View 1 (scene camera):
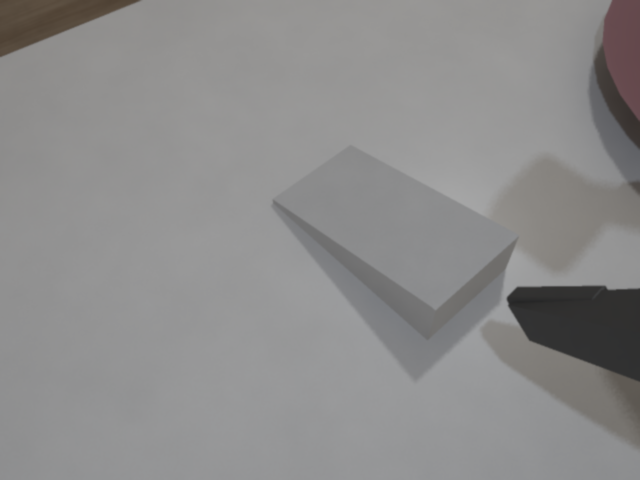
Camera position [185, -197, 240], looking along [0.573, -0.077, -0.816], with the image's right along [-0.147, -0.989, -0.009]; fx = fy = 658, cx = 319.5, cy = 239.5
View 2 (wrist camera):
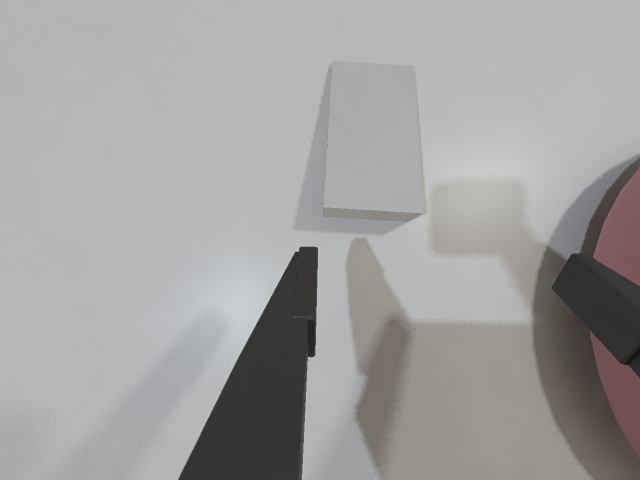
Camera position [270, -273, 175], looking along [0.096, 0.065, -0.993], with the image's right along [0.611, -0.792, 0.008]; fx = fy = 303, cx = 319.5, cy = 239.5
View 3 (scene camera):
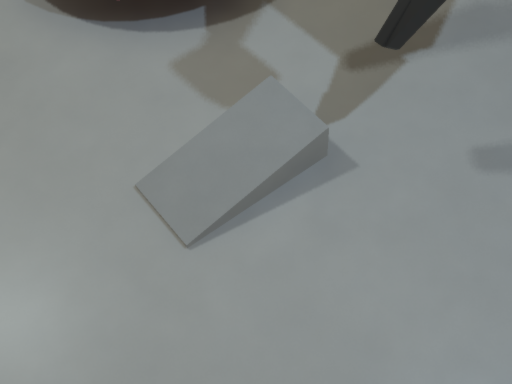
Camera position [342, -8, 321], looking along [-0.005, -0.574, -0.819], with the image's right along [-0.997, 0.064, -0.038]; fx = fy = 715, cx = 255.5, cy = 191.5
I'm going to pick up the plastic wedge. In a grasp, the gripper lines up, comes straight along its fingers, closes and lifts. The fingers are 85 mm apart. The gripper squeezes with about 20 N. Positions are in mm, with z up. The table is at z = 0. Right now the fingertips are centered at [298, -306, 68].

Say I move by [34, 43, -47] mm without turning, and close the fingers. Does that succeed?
Yes.

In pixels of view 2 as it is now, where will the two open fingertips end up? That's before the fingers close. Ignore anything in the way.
[293, 166] and [454, 171]

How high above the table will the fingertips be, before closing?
21 mm
